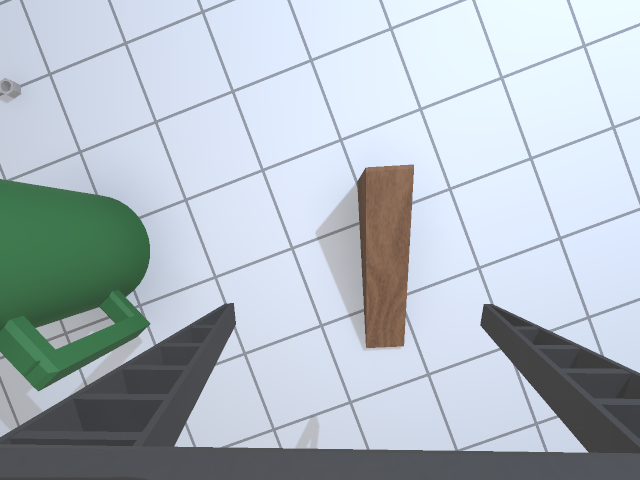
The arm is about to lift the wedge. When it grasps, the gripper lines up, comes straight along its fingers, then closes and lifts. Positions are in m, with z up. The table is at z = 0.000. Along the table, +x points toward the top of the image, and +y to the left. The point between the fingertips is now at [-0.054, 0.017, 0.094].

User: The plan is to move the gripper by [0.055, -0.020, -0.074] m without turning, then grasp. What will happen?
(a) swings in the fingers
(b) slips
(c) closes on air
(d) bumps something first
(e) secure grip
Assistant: e
